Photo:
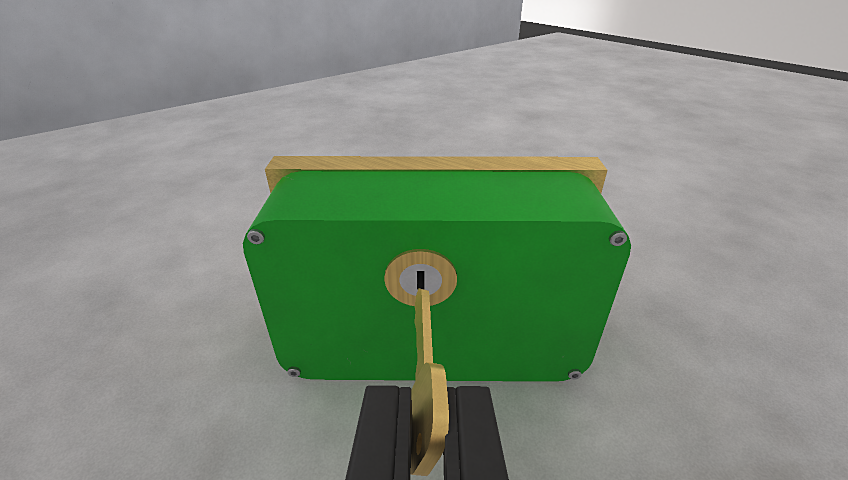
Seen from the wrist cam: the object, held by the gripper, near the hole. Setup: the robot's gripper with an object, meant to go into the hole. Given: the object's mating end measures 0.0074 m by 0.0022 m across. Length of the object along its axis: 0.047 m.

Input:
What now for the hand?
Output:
Tilt the object's tail end 2° to the left and 3° nearer to the camera, pivoting on its leading end. Turn it 17° anticlockwise, as seen from its tail end. Move the object 6.5 mm further from the camera. Then push it straight in.
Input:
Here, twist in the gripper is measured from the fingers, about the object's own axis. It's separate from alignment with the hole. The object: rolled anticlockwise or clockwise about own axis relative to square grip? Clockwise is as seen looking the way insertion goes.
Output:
Clockwise
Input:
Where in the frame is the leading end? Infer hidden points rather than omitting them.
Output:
(421, 291)
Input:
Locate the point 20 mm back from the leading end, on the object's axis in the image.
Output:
(423, 350)
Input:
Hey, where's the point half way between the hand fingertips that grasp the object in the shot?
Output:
(427, 403)
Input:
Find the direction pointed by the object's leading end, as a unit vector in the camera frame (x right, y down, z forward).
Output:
[-0.03, -0.62, 0.79]
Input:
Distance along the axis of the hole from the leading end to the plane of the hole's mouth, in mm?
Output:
12.3 mm
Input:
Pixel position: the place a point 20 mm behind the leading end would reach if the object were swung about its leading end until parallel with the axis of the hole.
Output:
(419, 347)
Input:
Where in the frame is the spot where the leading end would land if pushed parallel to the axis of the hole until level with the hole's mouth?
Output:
(421, 264)
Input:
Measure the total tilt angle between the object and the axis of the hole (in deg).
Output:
4°
